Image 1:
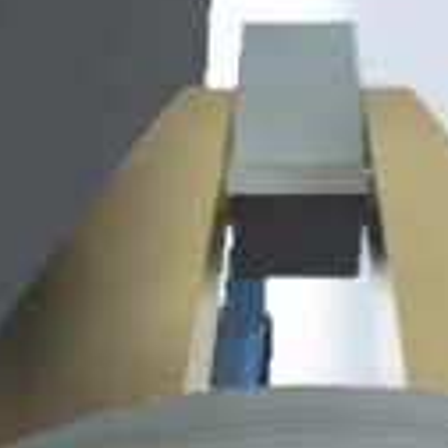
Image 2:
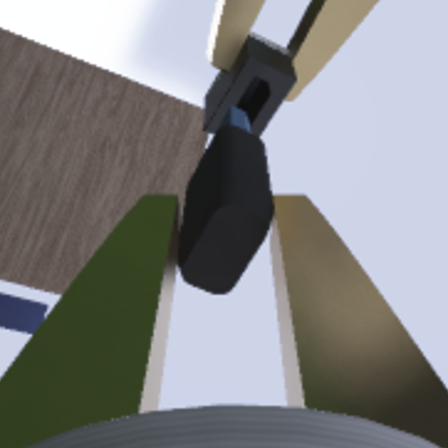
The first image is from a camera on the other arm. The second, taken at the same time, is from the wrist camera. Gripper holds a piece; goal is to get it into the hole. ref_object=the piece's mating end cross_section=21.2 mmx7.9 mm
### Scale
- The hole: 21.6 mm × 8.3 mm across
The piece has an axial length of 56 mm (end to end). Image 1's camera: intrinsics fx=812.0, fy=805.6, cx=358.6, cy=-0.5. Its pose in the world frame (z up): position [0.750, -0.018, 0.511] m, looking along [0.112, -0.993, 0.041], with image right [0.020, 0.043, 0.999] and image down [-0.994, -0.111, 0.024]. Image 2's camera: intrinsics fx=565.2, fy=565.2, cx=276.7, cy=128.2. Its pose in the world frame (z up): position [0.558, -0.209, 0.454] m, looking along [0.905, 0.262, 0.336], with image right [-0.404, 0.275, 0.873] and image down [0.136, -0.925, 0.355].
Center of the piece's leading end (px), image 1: [245, 289]
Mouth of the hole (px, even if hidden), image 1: [298, 196]
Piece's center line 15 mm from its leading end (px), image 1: [239, 343]
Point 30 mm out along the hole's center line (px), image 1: [296, 300]
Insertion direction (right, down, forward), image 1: [0.05, -0.80, -0.60]
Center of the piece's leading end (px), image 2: [226, 140]
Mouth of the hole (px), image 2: [249, 106]
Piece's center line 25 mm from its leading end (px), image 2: [225, 180]
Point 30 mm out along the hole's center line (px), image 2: [255, 157]
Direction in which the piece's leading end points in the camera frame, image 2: [-0.08, -0.38, 0.92]
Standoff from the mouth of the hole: 27.0 mm
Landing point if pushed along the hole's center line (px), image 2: [224, 96]
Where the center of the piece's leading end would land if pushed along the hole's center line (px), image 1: [240, 193]
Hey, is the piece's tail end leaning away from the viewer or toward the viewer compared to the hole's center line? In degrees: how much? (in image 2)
10 degrees toward
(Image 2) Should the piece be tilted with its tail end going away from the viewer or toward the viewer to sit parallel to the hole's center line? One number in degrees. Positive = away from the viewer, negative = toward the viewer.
10
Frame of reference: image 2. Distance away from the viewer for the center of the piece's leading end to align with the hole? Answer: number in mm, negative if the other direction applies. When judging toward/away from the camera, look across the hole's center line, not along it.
4.6
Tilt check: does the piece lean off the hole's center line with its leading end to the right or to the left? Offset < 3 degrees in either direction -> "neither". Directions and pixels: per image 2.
neither
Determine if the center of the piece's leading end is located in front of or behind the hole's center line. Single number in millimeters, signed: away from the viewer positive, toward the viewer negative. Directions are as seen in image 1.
1.0
